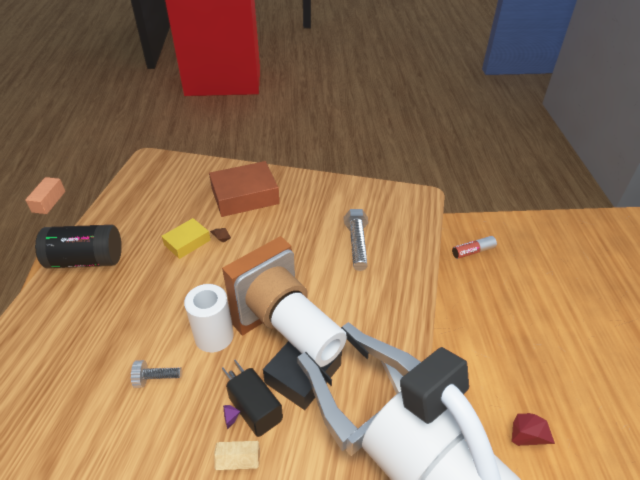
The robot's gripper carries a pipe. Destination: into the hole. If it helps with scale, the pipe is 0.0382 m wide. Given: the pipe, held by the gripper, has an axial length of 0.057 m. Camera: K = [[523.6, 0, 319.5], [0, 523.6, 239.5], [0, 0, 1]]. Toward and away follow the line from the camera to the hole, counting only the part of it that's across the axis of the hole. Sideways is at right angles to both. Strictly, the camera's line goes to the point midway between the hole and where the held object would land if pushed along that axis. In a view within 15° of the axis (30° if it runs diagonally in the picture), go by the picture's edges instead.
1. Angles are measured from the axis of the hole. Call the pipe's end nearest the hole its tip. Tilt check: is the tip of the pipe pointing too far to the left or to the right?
left
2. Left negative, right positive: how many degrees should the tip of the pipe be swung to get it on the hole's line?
3°
